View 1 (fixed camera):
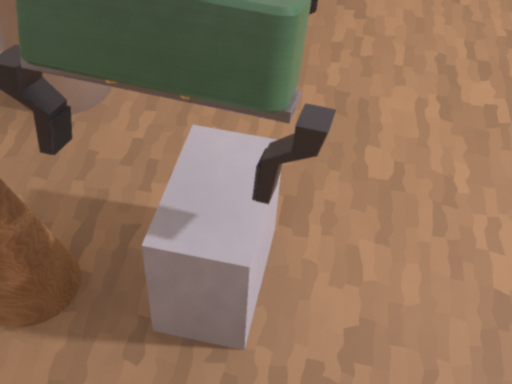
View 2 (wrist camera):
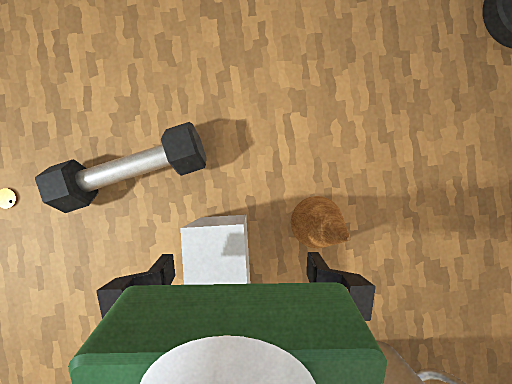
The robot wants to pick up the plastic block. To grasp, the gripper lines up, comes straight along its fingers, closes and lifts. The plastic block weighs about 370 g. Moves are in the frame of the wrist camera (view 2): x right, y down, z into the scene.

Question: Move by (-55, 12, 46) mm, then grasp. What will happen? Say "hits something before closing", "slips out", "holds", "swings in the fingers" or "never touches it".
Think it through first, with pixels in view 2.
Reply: Open fingertips: (132, 263) and (238, 261)
Their height above the table: 64 mm
Way in: a finger hits the plastic block at (239, 282).
Answer: hits something before closing

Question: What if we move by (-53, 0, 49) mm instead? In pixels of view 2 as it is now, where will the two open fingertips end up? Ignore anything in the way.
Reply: (135, 249) and (239, 248)

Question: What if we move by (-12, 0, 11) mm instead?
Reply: (164, 260) and (289, 258)
